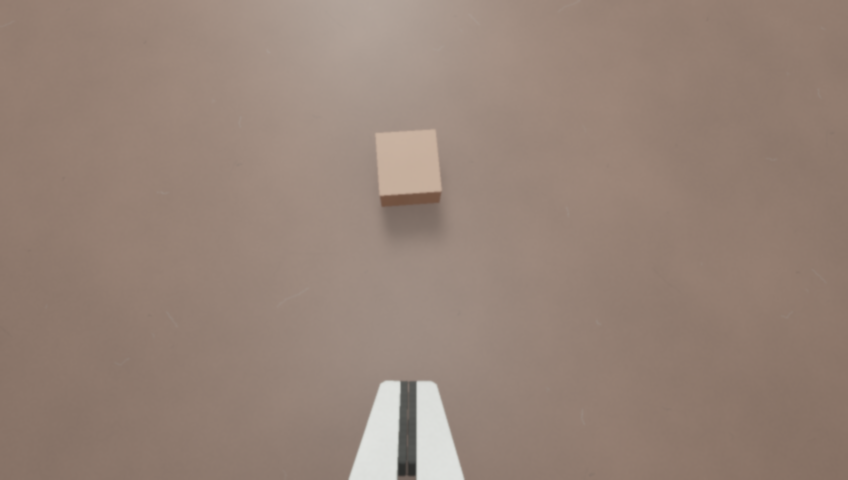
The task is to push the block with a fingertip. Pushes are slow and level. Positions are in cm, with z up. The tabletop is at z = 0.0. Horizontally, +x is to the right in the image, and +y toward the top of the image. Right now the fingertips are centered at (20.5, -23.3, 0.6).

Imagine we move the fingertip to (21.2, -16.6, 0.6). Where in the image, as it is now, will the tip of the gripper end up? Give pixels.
(431, 179)

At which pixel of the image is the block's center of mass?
(408, 168)

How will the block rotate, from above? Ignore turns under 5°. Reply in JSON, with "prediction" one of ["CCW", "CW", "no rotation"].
{"prediction": "CCW"}
